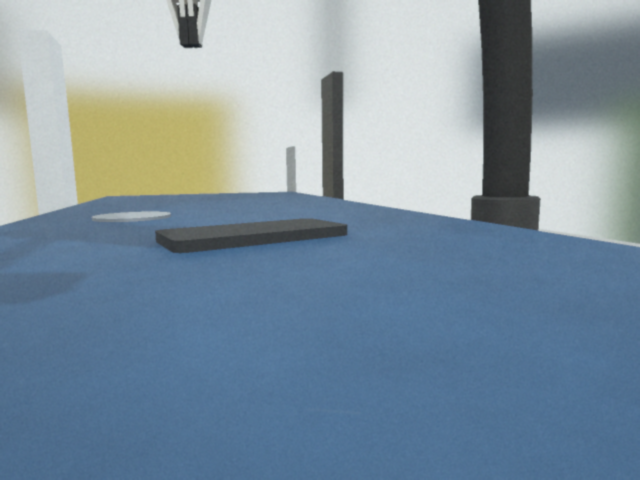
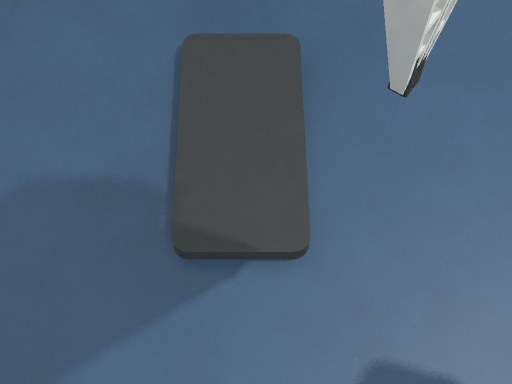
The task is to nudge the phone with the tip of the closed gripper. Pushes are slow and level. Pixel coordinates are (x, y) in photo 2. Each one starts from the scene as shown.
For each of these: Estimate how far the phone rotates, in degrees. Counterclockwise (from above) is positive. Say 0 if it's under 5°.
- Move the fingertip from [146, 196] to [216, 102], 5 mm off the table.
-14
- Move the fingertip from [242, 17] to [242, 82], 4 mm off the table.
0
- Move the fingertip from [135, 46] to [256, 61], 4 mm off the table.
-26
